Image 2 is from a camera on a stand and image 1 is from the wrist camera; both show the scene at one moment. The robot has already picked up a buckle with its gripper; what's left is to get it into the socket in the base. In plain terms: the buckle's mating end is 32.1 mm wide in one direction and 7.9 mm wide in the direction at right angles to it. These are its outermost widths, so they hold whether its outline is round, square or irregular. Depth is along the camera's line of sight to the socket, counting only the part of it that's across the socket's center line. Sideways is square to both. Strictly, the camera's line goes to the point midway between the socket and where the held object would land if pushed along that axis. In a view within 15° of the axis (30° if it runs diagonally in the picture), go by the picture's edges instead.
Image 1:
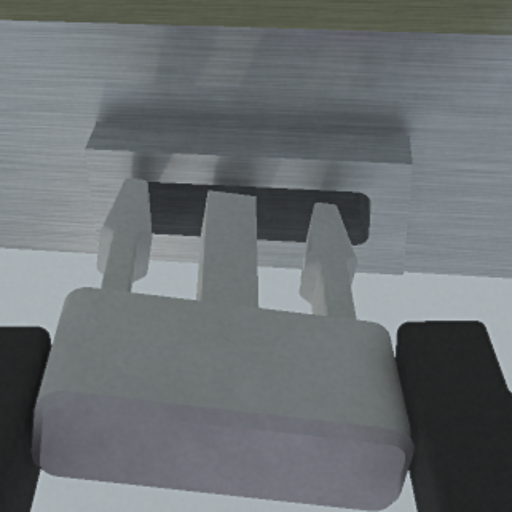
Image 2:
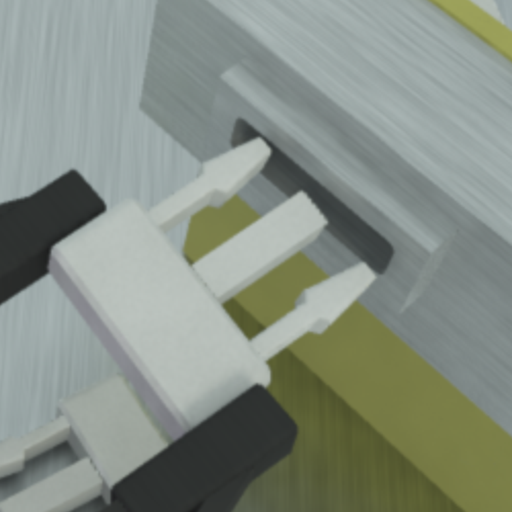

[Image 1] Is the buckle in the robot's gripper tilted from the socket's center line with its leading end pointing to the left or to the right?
Left
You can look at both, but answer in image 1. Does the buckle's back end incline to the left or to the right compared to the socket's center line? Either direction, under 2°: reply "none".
Right
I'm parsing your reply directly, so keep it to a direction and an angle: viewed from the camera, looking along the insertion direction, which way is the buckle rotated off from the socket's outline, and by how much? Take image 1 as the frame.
clockwise 10°
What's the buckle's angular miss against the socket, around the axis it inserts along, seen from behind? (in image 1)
10 degrees clockwise
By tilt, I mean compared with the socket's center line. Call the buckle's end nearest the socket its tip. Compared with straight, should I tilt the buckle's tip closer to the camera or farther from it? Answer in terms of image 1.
Closer to the camera.
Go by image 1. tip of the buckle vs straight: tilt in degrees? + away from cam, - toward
+6°
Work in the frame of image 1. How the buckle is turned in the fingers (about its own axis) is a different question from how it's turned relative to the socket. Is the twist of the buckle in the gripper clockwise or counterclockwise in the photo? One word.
clockwise
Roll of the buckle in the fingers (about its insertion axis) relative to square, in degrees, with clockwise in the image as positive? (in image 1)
10°
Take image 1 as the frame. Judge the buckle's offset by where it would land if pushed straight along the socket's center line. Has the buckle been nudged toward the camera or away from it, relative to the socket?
Toward it
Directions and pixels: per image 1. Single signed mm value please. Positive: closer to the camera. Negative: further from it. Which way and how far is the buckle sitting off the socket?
0.7
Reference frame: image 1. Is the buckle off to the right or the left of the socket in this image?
The left
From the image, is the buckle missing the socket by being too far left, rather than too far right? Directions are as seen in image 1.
Yes
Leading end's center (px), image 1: x=227, y=215
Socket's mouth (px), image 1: x=246, y=213
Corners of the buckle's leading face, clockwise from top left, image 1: x=124, y=177, x=338, y=204, x=327, y=252, x=118, y=226
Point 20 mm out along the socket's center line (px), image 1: x=229, y=325
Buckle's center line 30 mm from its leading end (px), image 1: x=223, y=384
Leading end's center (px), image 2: x=310, y=213
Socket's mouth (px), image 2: x=308, y=194
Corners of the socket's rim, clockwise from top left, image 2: x=237, y=113, x=396, y=248, x=382, y=278, x=228, y=146
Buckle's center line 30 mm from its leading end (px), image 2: x=162, y=314
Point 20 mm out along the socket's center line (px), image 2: x=222, y=264
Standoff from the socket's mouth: 0.19 cm
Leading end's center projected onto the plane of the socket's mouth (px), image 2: x=318, y=207
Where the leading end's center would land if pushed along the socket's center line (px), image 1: x=229, y=206
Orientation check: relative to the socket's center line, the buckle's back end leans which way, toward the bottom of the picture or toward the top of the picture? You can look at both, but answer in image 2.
Up
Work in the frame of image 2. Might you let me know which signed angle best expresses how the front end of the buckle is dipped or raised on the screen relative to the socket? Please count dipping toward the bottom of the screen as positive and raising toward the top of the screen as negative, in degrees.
+4°
